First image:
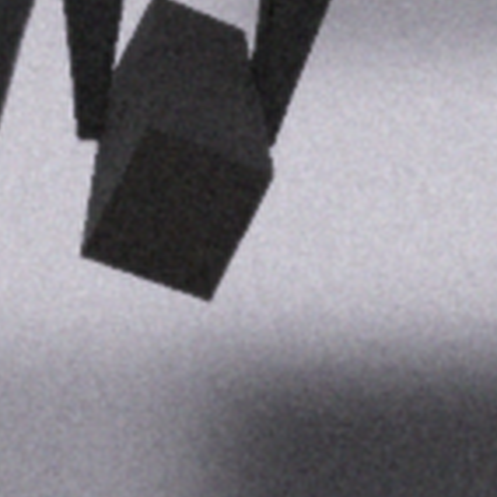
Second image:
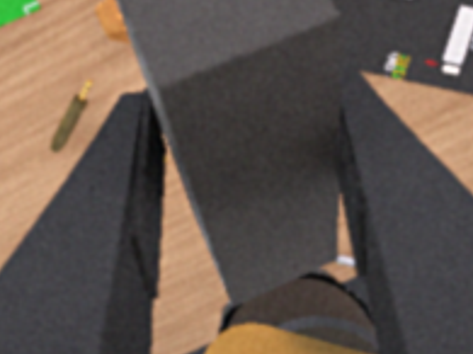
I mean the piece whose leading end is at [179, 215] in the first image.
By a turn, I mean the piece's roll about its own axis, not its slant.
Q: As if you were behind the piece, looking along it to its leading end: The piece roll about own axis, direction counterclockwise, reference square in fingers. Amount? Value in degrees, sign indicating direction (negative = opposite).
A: 18.5

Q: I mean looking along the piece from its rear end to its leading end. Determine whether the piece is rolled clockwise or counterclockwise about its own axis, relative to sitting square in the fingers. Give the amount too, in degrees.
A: 18.5° counterclockwise

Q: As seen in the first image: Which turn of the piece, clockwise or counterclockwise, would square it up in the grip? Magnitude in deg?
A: 18.5° counterclockwise

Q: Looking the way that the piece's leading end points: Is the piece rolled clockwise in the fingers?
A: No
